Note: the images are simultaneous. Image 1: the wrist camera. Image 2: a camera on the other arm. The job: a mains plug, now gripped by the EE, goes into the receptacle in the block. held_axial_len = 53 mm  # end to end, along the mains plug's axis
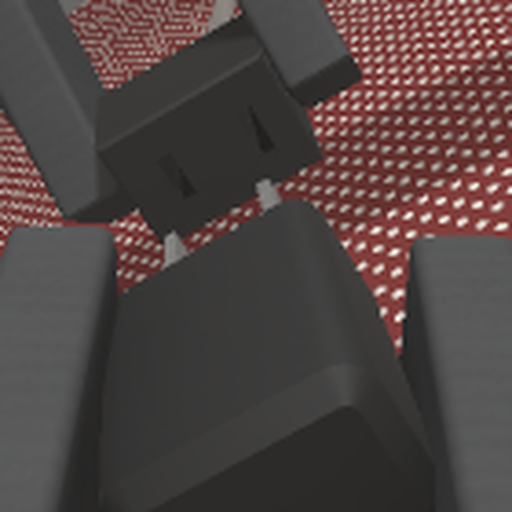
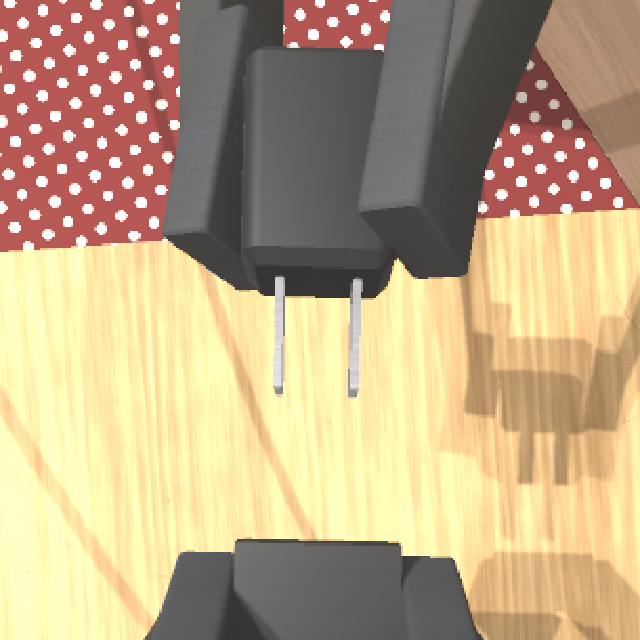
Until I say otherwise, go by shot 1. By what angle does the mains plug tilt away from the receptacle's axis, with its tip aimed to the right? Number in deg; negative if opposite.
0
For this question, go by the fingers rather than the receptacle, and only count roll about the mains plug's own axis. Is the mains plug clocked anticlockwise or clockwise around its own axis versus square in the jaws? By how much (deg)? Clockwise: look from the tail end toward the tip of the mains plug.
31° anticlockwise
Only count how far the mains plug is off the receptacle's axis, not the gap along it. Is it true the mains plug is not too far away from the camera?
Yes
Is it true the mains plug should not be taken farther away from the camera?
No
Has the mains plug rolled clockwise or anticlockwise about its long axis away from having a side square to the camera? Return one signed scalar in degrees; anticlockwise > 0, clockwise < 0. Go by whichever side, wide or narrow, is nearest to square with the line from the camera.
22
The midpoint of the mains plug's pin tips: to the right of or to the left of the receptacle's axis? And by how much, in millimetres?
0.0 mm
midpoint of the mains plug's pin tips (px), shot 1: (228, 227)
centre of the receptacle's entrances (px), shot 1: (216, 154)
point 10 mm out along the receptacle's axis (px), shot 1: (221, 183)
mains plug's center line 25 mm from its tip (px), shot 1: (247, 336)
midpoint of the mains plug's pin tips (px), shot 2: (315, 393)
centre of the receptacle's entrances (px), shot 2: (314, 540)
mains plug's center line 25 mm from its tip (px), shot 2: (319, 244)
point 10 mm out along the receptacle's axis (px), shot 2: (315, 481)
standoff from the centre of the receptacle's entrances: 24.8 mm
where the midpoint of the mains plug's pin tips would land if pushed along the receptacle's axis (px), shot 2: (312, 540)
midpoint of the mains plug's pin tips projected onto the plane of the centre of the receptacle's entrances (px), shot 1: (215, 148)
